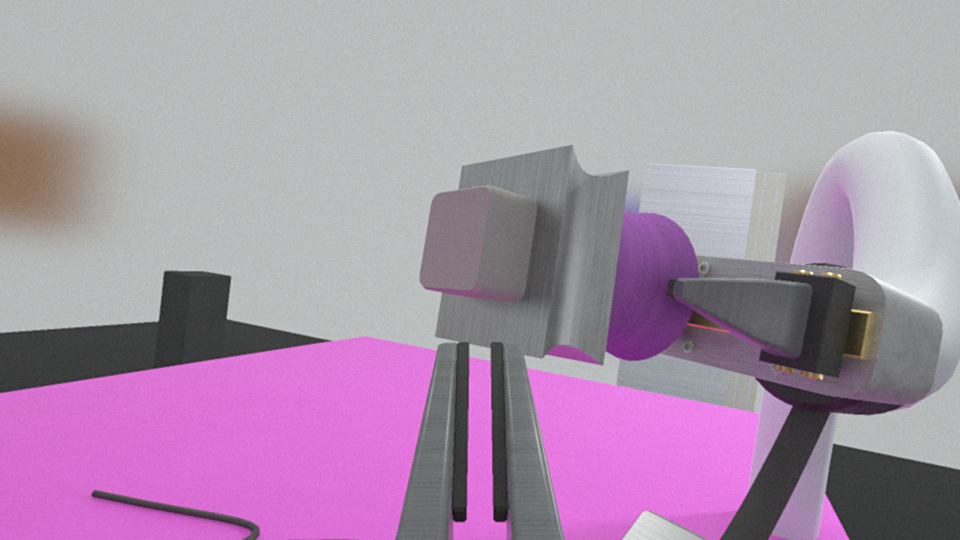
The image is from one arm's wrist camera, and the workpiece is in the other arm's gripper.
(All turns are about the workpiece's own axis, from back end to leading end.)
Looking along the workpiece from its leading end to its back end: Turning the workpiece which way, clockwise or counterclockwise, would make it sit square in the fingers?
Clockwise
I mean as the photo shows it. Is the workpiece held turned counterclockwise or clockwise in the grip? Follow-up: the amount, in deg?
4 degrees counterclockwise
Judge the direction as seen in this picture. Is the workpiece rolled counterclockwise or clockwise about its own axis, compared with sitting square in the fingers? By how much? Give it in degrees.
4 degrees counterclockwise
